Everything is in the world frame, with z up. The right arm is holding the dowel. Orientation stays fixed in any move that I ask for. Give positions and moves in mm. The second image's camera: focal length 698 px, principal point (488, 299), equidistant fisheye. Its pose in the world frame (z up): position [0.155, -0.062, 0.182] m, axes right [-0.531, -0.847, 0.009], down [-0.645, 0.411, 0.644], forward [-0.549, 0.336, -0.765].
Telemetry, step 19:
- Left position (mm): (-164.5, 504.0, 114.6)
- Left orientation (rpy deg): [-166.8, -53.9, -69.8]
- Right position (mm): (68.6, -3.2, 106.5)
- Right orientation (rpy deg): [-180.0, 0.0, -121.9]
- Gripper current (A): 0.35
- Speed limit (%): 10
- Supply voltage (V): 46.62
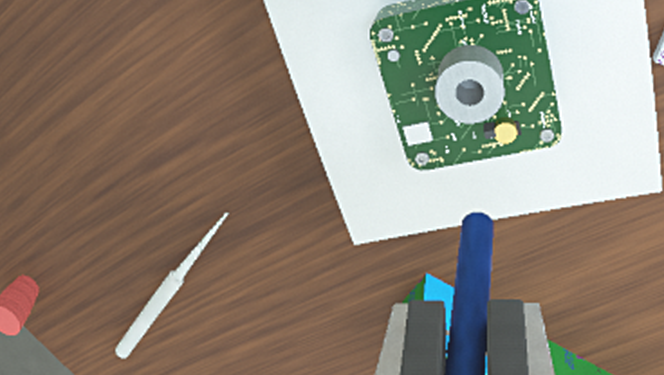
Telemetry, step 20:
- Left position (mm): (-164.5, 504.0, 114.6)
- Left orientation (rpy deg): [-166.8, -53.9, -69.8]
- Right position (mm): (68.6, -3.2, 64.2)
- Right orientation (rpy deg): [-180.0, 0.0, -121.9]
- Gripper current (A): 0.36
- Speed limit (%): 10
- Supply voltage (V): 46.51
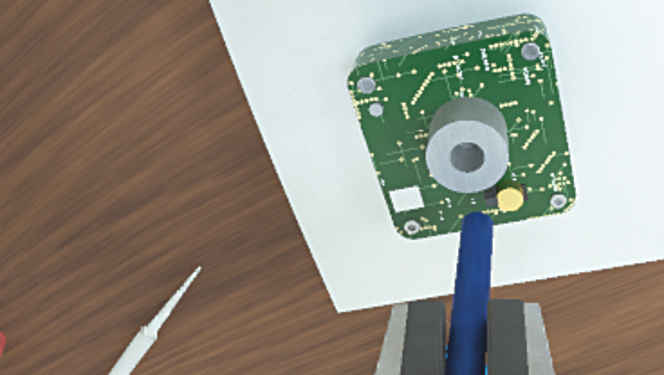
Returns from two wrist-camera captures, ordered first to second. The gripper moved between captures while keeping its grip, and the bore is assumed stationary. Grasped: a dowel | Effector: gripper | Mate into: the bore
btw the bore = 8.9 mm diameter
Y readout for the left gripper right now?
504.0 mm
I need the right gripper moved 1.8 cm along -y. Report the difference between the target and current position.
(0.0, -18.0, 0.0)
